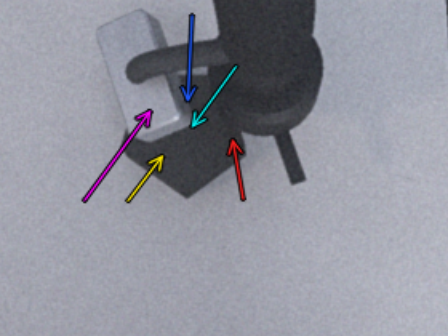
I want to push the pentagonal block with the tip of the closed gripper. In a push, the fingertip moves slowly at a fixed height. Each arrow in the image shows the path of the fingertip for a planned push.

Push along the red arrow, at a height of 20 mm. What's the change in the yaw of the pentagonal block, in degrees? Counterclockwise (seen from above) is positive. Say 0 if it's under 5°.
28
